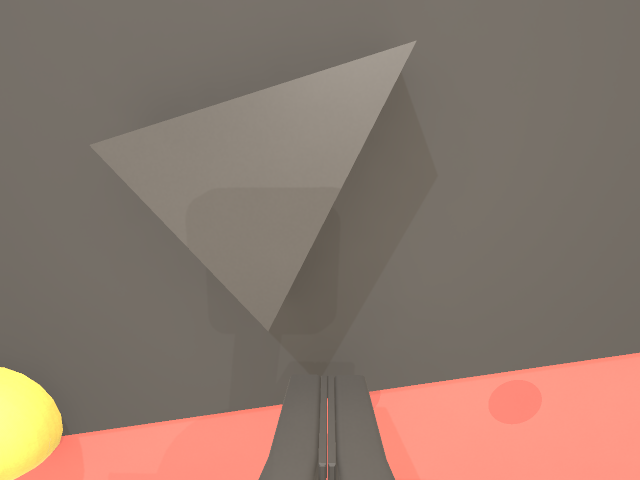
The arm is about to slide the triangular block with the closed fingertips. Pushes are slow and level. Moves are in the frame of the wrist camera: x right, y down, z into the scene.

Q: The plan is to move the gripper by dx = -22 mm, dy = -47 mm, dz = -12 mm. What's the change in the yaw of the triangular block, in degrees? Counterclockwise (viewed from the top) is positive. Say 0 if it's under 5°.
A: -22

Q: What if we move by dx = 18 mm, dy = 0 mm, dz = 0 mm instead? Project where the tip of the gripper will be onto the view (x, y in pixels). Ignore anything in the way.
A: (388, 393)

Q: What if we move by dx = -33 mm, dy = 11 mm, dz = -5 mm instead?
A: (211, 441)

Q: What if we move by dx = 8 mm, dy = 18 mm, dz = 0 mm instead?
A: (352, 455)
